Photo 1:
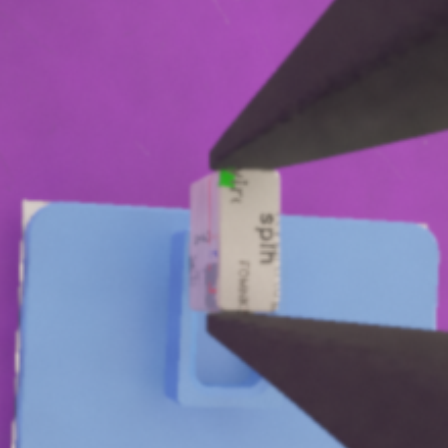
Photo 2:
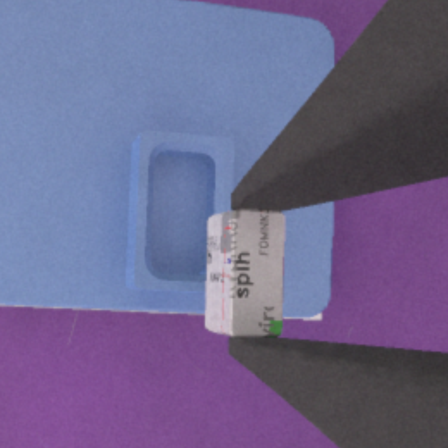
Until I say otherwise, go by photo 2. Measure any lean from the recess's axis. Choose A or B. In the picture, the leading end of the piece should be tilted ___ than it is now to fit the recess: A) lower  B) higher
A
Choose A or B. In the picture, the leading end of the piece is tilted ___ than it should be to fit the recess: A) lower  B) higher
B
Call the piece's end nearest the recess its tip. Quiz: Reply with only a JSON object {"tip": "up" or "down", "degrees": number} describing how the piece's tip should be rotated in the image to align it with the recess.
{"tip": "down", "degrees": 2}
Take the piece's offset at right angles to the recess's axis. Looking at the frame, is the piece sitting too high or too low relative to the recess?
Too low
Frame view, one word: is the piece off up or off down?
down
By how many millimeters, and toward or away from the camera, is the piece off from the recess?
4 mm away from the camera.
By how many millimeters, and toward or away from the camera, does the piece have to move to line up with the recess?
4 mm toward the camera.
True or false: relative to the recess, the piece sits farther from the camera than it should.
True
